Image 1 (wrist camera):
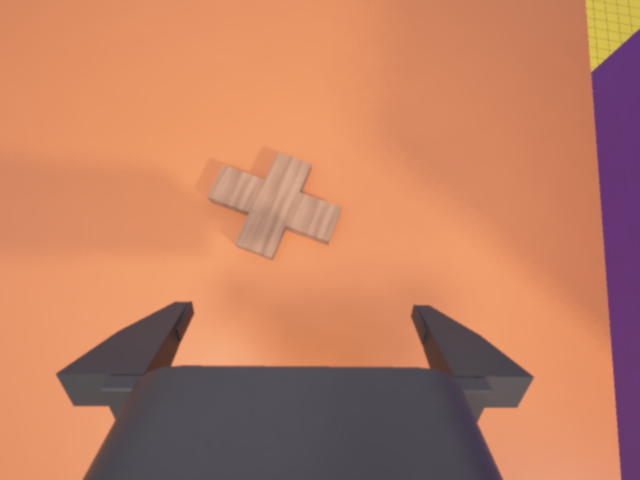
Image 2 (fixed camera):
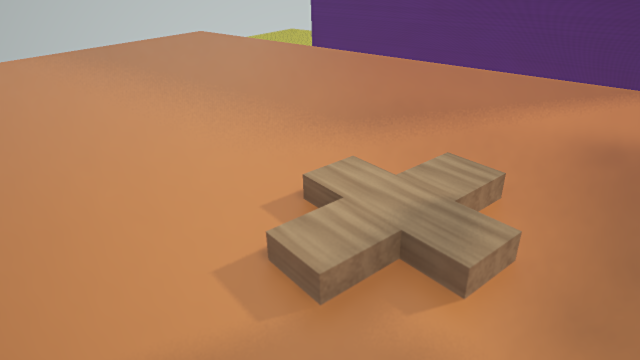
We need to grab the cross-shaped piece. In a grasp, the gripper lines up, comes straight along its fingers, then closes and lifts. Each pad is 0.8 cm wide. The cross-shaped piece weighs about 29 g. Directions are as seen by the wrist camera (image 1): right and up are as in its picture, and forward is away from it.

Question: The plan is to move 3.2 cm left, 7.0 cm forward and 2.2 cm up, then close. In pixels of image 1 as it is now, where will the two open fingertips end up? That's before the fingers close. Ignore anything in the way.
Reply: (187, 254) and (338, 258)

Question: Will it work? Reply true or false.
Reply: false
